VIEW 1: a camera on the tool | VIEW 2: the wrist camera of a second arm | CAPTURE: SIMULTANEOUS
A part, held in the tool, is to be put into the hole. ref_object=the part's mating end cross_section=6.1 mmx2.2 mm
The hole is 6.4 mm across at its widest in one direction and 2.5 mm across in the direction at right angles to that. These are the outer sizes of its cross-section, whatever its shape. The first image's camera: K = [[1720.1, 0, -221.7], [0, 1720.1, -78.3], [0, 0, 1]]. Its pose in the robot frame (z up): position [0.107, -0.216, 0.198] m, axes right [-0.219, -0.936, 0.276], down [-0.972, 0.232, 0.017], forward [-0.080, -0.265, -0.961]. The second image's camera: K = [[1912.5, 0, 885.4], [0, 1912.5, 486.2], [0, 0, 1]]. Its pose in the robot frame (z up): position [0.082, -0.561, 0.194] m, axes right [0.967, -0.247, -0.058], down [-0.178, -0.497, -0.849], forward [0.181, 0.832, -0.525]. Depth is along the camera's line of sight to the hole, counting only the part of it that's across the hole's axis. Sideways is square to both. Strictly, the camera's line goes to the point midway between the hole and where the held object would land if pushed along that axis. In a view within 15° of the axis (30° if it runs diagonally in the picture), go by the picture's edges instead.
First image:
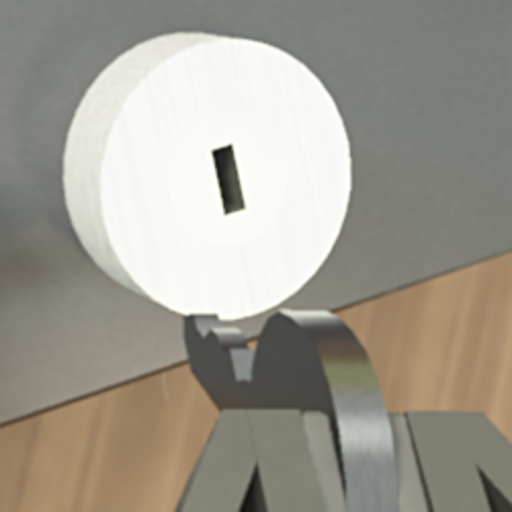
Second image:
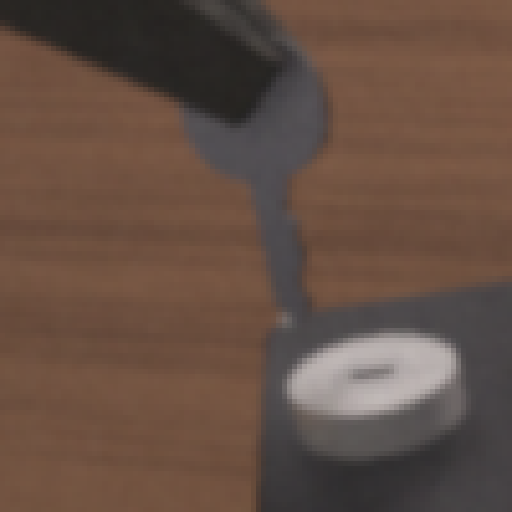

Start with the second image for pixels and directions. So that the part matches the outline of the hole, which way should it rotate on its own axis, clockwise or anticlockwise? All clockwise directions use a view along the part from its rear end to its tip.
Anticlockwise

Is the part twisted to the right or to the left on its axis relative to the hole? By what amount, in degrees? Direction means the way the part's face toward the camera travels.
Left, 13.2°

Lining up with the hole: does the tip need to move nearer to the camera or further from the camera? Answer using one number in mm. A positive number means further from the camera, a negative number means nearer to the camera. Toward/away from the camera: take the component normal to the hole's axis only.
-10.0

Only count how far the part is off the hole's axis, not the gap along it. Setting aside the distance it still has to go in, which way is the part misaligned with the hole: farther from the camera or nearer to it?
Farther

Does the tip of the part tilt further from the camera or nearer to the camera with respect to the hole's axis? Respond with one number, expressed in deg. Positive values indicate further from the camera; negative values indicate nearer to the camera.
-16.0
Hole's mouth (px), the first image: [228, 179]
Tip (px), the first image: [195, 325]
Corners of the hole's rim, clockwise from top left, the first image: [209, 149], [233, 141], [247, 209], [223, 217]
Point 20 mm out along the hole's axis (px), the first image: [360, 220]
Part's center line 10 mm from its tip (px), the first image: [226, 365]
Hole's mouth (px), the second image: [372, 373]
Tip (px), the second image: [301, 320]
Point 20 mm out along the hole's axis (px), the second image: [345, 254]
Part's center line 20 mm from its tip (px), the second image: [273, 191]
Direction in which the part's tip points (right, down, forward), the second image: [0.13, 0.95, 0.28]
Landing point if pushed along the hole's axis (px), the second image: [310, 356]
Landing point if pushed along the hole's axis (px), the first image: [159, 308]

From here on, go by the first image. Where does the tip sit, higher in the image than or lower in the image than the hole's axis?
Lower

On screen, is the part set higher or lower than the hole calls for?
lower
